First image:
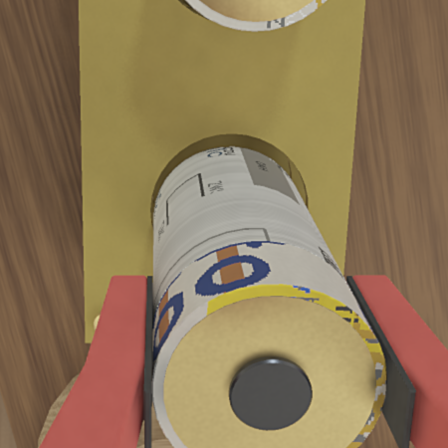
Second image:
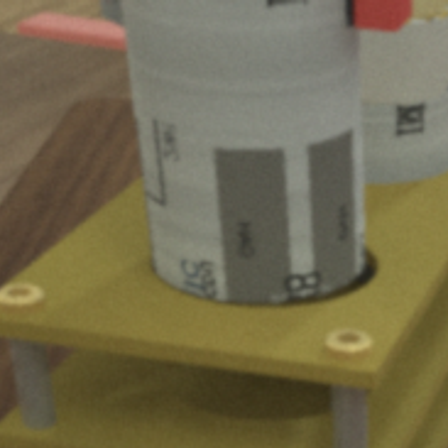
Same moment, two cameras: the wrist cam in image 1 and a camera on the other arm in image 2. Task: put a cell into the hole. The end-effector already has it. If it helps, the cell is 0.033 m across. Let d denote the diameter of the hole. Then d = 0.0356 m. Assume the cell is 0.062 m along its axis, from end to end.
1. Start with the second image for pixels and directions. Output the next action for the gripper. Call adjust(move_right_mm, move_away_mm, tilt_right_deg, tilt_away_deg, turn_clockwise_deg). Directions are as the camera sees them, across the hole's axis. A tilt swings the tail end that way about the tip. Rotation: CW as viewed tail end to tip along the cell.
adjust(0.9, 0.9, 1, 2, 0)
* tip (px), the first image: (227, 216)
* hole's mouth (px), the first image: (229, 210)
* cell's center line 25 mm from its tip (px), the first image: (240, 268)
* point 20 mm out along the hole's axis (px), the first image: (240, 246)
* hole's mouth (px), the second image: (266, 262)
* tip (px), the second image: (260, 260)
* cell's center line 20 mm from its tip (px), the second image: (250, 131)
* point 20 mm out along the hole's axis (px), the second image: (259, 133)
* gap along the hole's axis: 0.7 mm
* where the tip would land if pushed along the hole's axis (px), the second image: (260, 264)
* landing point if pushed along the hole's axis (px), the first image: (226, 215)
